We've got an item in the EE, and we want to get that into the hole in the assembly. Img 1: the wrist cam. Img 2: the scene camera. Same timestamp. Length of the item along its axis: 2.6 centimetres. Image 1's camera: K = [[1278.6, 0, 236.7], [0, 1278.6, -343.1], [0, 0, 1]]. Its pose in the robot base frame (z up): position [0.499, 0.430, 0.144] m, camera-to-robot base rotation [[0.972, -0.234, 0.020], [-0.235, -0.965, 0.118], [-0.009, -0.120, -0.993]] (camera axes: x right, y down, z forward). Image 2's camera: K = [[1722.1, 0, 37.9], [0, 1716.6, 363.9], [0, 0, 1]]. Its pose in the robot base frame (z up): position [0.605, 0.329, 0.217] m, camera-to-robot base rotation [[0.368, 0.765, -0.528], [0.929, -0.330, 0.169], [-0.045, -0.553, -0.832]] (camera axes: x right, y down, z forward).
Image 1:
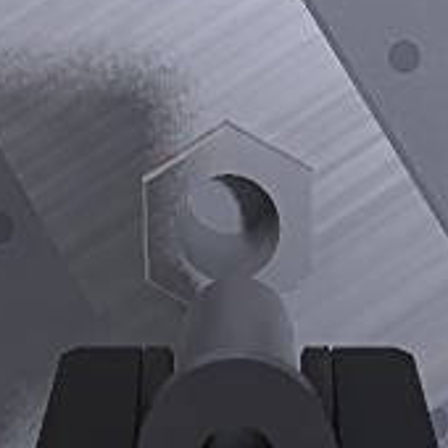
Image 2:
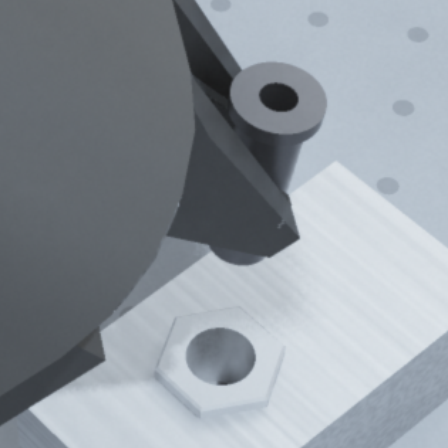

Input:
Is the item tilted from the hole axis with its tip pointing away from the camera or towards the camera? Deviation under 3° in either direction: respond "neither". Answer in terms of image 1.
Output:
away
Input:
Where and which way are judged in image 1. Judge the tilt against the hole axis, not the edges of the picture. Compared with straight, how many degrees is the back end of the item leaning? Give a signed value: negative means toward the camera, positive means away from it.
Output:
-7°
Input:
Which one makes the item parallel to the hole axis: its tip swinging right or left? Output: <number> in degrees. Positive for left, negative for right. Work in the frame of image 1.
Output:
0
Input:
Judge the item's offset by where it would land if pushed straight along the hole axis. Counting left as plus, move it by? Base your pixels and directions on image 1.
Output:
1.0 mm
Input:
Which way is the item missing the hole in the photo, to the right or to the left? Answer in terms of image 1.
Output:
It's missing it to the right.
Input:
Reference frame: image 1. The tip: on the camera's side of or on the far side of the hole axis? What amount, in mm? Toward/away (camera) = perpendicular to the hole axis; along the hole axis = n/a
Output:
1.0 mm to the camera's side
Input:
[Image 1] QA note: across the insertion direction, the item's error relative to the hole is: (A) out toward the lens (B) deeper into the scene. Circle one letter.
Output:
A
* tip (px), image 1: [237, 335]
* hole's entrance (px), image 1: [228, 227]
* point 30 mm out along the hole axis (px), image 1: [222, 365]
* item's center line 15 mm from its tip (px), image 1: [237, 403]
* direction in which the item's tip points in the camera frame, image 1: [0.00, 0.24, 0.97]
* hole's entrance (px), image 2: [220, 356]
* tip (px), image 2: [239, 240]
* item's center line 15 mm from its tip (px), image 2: [261, 161]
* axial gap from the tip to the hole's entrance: 27.3 mm
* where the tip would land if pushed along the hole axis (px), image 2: [228, 361]
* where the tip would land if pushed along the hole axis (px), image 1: [239, 217]
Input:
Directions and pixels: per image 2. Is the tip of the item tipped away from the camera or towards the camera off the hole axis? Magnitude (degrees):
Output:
1° towards
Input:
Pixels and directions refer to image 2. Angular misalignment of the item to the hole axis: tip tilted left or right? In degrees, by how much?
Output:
7° left
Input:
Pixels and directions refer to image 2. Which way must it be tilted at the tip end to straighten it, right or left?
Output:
right
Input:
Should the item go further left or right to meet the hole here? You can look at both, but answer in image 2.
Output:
left
